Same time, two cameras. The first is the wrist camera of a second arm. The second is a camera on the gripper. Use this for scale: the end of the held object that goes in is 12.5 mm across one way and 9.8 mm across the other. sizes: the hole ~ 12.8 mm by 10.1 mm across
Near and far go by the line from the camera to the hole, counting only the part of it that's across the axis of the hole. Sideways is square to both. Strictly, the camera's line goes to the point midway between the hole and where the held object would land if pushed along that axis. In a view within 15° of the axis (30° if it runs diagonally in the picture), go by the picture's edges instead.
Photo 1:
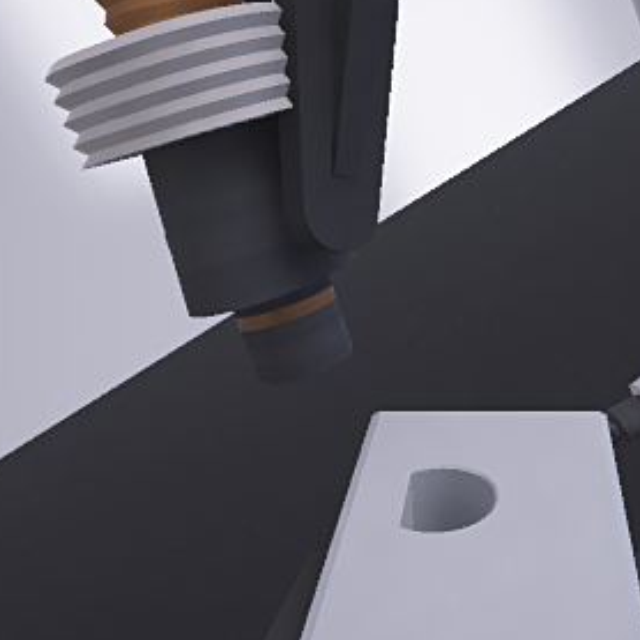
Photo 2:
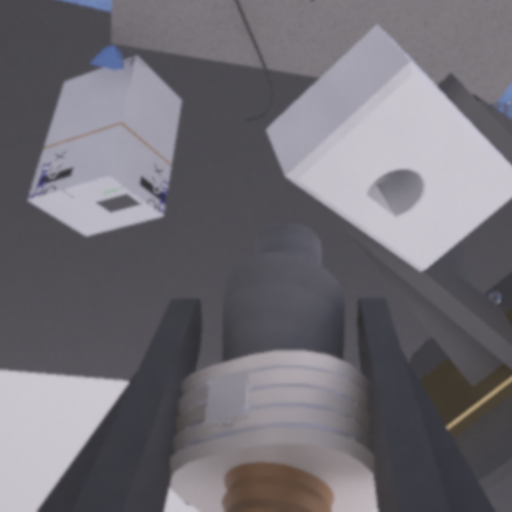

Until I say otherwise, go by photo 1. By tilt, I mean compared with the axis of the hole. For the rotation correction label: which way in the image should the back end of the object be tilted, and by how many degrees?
Right, 14.2°

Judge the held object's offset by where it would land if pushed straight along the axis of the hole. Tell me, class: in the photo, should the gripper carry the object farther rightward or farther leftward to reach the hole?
It should carry it farther rightward.

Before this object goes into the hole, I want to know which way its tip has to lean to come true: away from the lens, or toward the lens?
Away from the lens

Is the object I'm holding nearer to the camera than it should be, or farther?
It's farther than it should be.

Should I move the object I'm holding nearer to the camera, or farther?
I should move it nearer.
